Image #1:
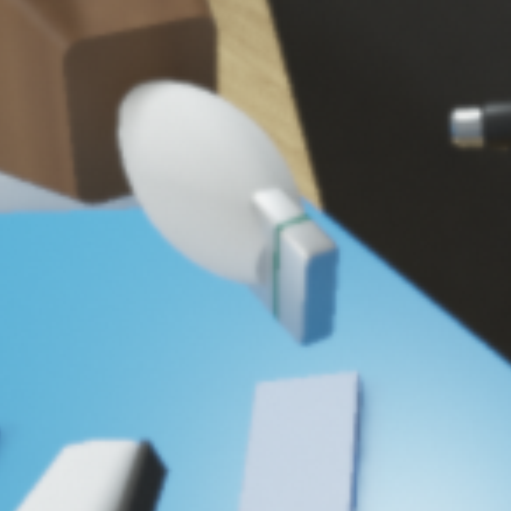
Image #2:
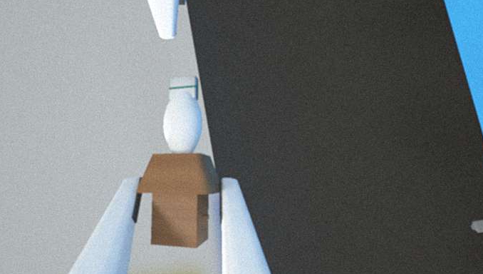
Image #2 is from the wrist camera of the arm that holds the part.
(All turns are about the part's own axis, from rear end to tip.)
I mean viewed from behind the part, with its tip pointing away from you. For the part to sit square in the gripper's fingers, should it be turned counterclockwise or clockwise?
Clockwise
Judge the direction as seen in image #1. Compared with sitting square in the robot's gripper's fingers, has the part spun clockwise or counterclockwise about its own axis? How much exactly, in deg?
Clockwise, 16°
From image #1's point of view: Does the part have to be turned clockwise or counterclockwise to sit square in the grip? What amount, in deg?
Counterclockwise, 16°
